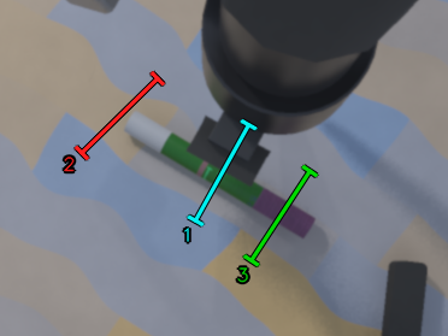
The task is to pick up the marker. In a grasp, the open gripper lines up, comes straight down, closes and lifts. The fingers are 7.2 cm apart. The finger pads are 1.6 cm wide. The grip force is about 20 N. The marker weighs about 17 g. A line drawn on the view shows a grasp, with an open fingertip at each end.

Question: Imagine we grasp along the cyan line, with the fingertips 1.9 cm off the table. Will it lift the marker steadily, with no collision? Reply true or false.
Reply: false
